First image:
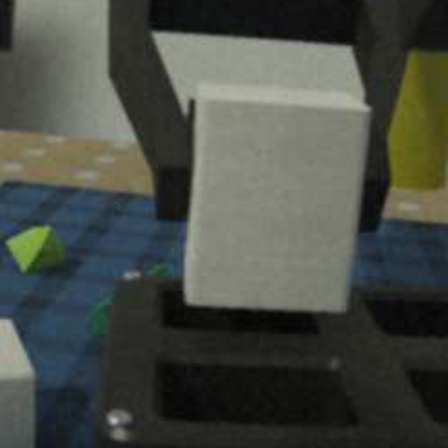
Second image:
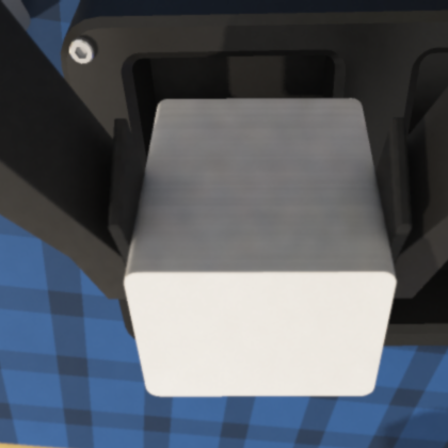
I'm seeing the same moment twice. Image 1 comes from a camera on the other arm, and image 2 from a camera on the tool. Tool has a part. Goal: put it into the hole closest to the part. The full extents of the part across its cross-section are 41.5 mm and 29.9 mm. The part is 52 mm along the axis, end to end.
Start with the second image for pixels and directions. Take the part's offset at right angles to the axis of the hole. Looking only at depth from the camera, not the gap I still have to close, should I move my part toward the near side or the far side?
Toward the near side.
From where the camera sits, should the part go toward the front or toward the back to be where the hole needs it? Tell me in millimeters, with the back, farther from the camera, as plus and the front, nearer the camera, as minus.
-3.5 mm
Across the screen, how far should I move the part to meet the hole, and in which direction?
5.4 mm to the left
